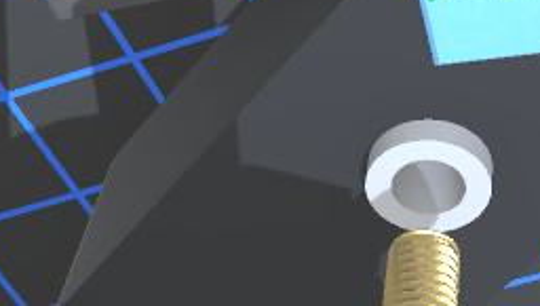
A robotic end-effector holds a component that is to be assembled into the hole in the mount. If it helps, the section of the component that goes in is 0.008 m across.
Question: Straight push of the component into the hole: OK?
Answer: Yes. It's lined up and straight, so push it straight in.
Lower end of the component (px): [424, 252]
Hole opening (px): [428, 187]
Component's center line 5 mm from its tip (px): [421, 289]
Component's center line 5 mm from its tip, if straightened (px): [421, 289]
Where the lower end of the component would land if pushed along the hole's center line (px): [430, 187]
